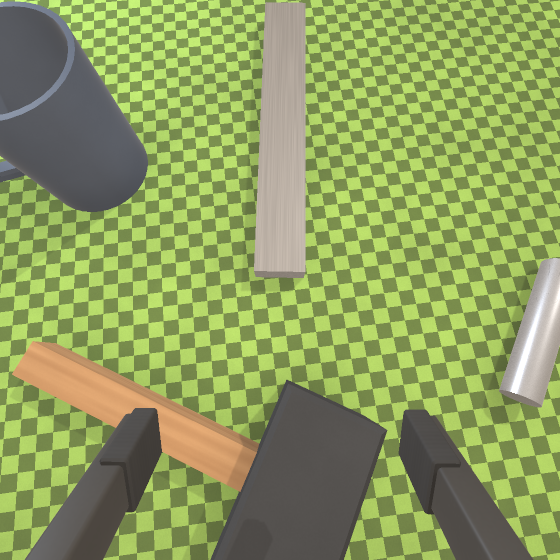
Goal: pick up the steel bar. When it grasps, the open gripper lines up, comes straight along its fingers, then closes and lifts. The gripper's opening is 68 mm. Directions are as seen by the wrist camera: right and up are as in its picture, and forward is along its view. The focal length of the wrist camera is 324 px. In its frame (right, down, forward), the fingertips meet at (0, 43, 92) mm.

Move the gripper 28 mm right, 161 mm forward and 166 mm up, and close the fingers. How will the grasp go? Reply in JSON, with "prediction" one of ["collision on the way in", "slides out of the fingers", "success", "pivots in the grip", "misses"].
{"prediction": "collision on the way in"}

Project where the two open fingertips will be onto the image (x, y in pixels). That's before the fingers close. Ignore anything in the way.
(272, 121) and (359, 122)

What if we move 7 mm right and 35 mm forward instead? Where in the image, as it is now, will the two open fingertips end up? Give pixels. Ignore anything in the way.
(210, 389) and (385, 390)

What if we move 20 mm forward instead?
(181, 404) and (379, 405)

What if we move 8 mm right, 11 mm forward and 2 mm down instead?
(199, 421) and (413, 422)

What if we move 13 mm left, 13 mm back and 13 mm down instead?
(88, 509) and (368, 510)
